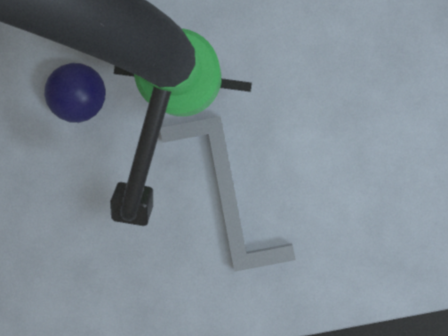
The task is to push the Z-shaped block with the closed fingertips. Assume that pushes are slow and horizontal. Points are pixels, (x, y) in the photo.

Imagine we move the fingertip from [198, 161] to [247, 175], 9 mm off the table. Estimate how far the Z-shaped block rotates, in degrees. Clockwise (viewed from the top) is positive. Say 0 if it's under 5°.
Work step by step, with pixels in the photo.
In the photo, it goes mostly right.
The center of mass is at [227, 193].
The push's line passes above the center of mass.
Pushing right, above the center of mass, turns it clockwise.
Answer: 23
